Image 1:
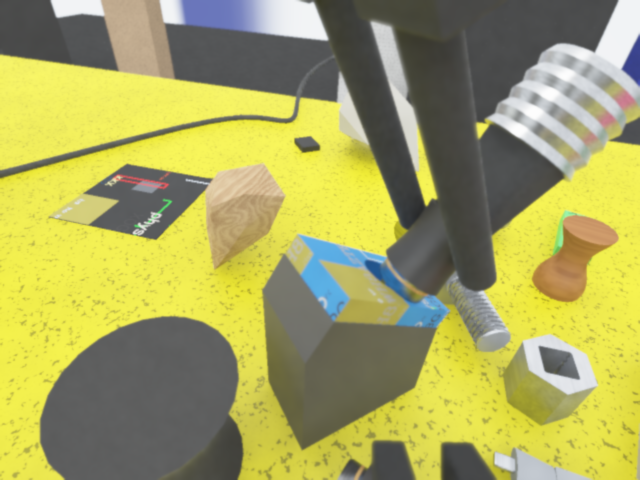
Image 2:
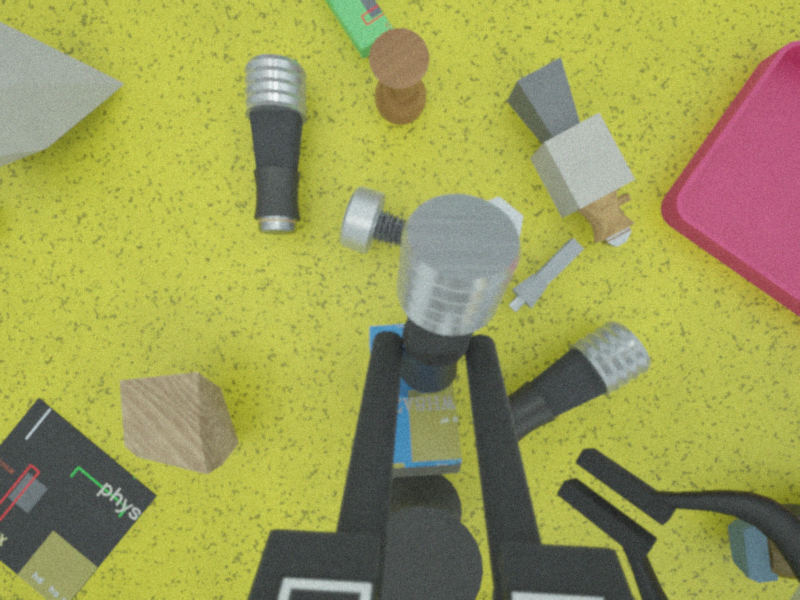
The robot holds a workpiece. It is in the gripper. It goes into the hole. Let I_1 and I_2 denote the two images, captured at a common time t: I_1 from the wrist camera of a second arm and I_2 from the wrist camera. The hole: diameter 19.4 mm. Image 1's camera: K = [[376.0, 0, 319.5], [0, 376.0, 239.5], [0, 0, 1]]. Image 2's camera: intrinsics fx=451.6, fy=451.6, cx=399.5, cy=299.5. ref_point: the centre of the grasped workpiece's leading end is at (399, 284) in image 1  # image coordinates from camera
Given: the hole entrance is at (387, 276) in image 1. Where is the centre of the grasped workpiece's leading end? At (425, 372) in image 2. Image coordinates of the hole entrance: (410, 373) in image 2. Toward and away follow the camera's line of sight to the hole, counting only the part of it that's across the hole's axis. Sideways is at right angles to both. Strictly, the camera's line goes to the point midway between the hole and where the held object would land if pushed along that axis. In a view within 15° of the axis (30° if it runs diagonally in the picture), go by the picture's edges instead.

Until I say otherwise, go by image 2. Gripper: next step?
Swing the workpiece's rear end 7° left, pivoting on its leading end. Shift the workpiece 5.8 mm left. Then slide it straight in.
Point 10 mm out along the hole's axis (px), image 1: (404, 253)
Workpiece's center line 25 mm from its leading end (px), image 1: (450, 229)
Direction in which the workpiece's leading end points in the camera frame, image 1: [-0.57, 0.73, 0.37]
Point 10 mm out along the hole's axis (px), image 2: (409, 362)
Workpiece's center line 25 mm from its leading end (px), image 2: (434, 341)
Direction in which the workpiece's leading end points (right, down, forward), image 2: [-0.06, 0.55, 0.83]
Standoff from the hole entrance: 1.1 mm
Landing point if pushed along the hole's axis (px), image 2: (425, 373)
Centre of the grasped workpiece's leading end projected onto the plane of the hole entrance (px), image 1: (397, 286)
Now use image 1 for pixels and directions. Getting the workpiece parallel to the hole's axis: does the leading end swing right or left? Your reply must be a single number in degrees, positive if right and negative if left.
7
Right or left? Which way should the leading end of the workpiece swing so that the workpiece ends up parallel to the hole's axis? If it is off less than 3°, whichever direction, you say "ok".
Right
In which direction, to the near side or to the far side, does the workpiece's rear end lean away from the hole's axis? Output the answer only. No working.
Near side
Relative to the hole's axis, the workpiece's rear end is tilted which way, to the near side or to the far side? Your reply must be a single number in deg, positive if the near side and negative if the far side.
2
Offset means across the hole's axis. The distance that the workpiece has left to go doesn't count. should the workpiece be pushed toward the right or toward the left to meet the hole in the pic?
toward the left
